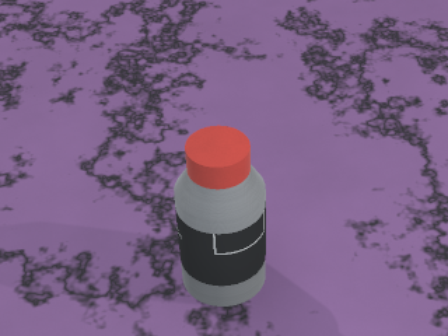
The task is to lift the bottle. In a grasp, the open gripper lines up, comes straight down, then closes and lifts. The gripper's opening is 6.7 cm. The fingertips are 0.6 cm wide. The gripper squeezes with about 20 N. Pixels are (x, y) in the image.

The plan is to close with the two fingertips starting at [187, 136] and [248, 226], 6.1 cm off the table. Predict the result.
It's held firmly, and lifts cleanly.
